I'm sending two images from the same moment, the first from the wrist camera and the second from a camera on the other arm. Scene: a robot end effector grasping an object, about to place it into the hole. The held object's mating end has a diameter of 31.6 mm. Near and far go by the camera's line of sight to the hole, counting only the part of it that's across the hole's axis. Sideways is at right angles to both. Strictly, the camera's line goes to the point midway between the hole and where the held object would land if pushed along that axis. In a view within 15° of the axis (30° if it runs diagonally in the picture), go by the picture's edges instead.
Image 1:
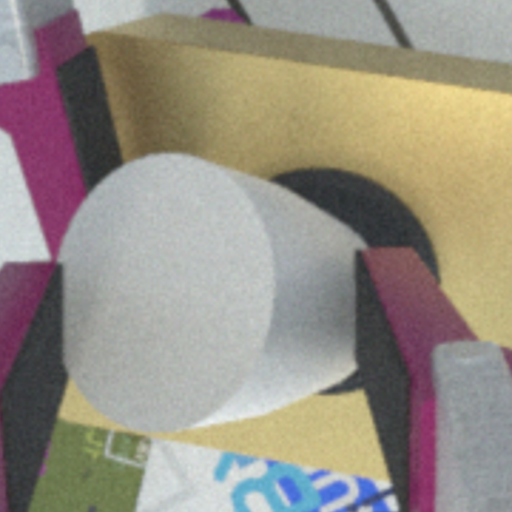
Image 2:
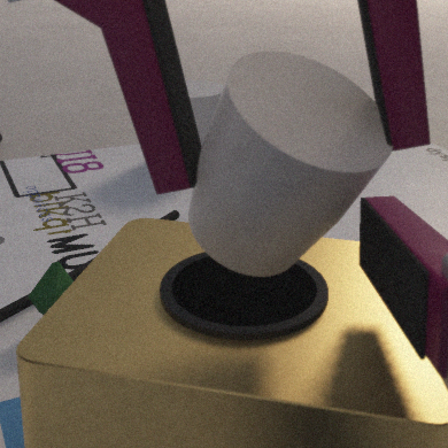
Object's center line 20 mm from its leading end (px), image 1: (226, 295)
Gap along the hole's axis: 15.2 mm
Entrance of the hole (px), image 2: (244, 285)
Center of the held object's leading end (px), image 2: (245, 227)
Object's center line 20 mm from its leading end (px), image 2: (281, 162)

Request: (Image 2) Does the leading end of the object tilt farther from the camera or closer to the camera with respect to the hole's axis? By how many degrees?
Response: 21° farther

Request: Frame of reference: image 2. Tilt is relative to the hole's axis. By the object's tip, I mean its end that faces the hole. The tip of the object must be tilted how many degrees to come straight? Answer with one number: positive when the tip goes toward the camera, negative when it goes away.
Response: +21°
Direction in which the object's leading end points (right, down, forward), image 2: [-0.37, 0.72, 0.59]
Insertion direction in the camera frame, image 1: [0.14, -0.19, 0.97]

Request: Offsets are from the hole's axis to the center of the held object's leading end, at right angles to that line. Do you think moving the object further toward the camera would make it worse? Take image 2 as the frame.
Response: Yes

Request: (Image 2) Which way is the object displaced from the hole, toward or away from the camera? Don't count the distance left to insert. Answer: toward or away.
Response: toward
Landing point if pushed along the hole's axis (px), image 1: (321, 271)
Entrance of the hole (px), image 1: (321, 284)
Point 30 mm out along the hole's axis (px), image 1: (286, 351)
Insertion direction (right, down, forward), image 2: [-0.02, 0.95, 0.31]
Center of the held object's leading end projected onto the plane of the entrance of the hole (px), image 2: (243, 290)
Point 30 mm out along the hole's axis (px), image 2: (247, 159)
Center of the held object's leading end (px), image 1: (305, 301)
